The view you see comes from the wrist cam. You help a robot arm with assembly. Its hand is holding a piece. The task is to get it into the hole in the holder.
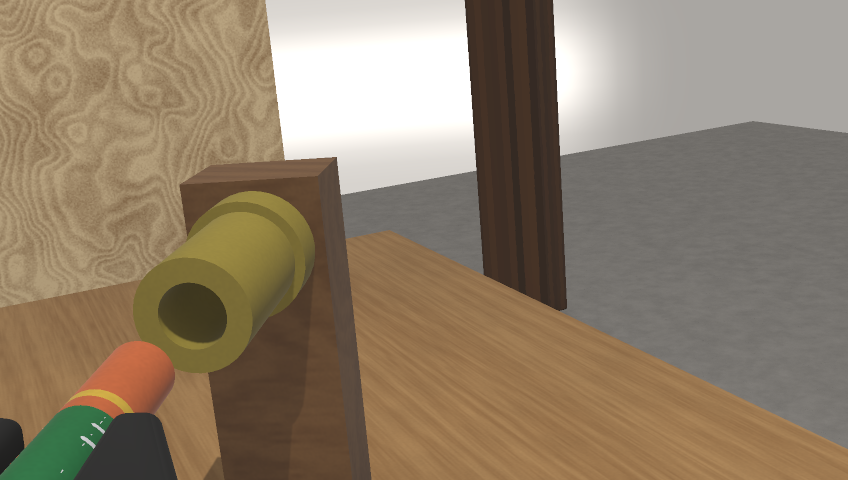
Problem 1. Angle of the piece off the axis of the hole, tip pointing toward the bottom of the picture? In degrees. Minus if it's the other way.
-1
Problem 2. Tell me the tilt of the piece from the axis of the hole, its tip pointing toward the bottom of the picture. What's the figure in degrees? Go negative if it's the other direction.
-1
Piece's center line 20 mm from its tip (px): (91, 434)
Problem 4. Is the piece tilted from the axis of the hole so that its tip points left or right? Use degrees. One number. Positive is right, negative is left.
-3
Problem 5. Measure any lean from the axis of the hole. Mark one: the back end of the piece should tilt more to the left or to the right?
left
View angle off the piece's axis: 31°
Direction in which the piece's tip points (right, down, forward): [0.05, -0.28, 0.96]
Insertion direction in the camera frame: [0.10, -0.27, 0.96]
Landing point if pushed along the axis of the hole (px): (173, 338)
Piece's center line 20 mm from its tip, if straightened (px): (84, 432)
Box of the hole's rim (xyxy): [157, 282, 227, 349]
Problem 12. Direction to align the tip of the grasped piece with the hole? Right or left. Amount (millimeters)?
4 mm right
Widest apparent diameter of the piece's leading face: 67 px
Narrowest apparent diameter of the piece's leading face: 58 px
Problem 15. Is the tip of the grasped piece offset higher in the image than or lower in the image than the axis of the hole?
Lower
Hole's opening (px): (192, 316)
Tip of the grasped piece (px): (141, 371)
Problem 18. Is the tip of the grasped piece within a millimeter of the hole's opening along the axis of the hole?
No
